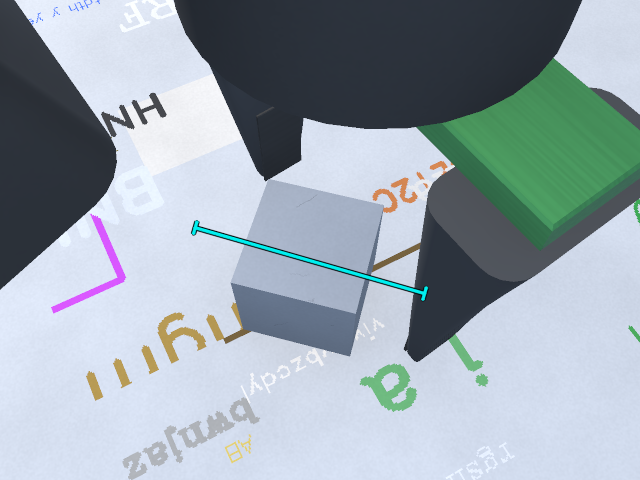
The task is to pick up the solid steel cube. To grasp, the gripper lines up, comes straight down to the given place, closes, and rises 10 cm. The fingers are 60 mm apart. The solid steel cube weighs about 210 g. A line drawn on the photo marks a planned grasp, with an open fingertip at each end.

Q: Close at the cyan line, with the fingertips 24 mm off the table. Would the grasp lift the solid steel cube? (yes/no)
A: yes
